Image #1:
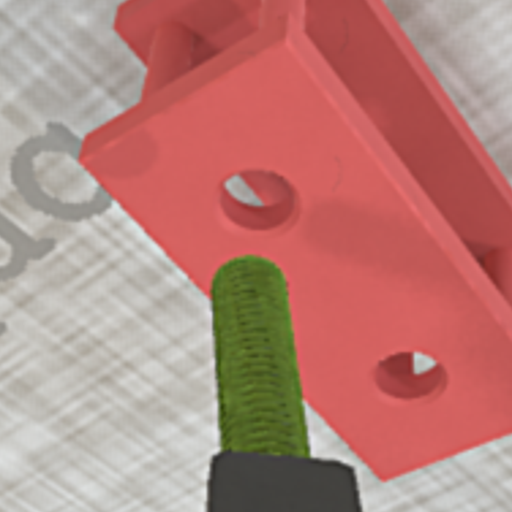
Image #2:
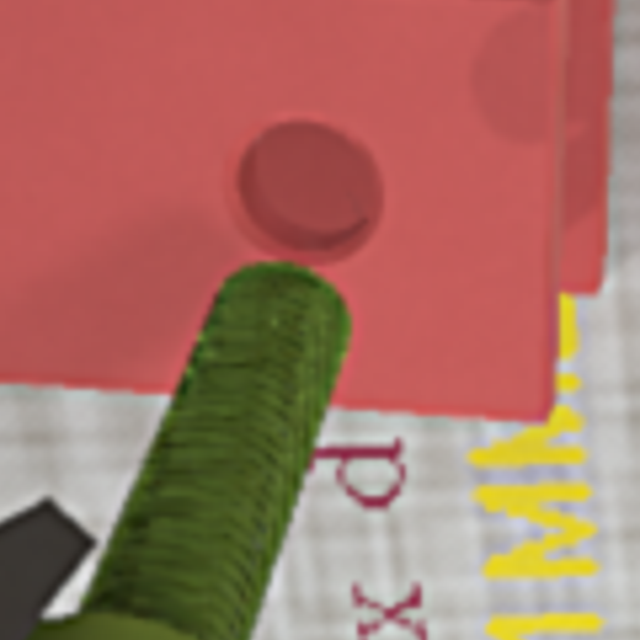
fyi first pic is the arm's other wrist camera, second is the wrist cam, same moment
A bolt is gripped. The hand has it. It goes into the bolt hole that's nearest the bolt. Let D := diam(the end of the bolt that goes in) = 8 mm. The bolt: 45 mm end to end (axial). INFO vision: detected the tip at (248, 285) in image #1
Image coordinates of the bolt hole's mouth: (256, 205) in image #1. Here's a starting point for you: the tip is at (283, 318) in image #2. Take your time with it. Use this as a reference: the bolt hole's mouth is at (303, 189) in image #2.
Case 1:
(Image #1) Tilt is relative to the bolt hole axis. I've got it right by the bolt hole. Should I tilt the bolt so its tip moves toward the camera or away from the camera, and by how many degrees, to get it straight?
Tip toward the camera, 8°
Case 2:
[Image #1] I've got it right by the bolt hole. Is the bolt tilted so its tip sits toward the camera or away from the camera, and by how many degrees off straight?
Tip away from the camera, 8°
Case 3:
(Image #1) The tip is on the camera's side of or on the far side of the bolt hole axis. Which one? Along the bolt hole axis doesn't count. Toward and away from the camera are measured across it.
Camera's side
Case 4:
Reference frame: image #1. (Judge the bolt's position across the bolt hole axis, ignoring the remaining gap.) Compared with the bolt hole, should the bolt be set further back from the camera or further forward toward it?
Further back
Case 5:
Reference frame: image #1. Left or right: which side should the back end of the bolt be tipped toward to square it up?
Left
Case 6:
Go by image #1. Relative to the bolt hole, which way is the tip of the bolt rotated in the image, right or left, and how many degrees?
Left, 7 degrees
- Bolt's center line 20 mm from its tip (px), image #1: (260, 409)
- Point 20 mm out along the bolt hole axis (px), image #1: (243, 327)
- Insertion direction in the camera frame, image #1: [0.09, -0.75, 0.65]
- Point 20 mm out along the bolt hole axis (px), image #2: (223, 285)
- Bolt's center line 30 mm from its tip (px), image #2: (165, 625)
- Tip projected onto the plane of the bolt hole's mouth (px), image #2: (348, 231)
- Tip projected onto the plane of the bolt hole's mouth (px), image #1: (260, 178)
